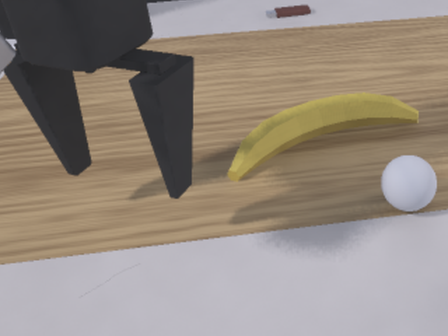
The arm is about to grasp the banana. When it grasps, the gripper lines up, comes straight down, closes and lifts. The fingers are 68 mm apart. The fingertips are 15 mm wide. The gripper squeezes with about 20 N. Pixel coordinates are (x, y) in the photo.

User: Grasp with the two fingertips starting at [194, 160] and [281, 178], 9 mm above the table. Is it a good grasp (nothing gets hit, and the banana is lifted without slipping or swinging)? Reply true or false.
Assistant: false
